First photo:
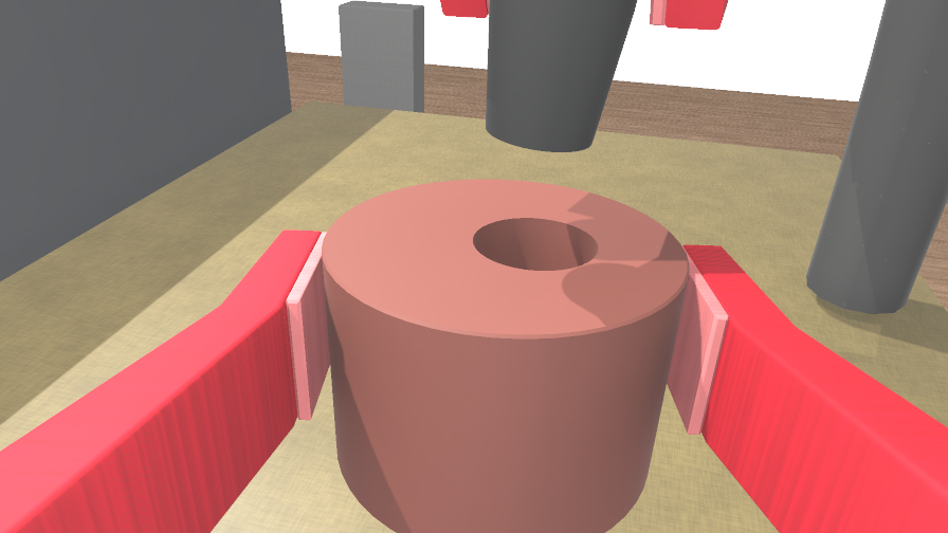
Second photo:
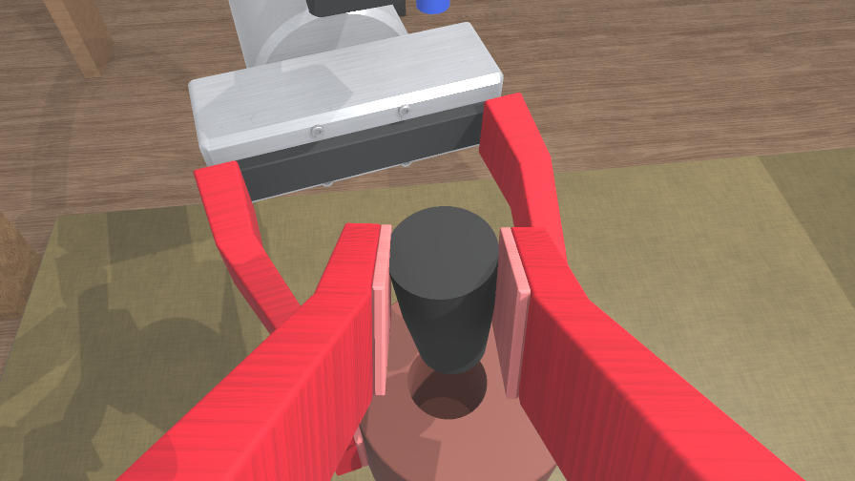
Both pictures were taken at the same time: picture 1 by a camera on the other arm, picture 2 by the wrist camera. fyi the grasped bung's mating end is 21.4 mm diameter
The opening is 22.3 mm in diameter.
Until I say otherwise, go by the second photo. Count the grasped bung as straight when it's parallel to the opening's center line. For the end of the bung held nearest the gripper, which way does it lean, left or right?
left
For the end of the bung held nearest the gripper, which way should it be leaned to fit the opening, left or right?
right
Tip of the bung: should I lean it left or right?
Left.
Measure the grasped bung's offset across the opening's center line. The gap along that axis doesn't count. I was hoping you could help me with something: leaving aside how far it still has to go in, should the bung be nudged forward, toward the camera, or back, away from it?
forward
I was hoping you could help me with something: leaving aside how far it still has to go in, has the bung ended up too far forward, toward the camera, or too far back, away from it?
back
